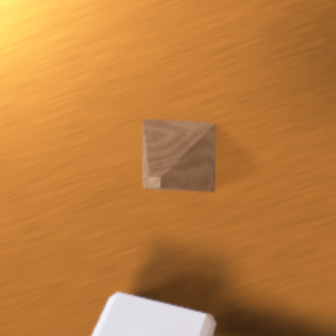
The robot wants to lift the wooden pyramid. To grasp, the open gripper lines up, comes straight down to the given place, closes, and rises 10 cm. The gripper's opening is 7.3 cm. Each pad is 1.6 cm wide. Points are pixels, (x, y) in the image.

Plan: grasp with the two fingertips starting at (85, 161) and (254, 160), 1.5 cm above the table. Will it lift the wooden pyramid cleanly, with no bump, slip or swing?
Yes
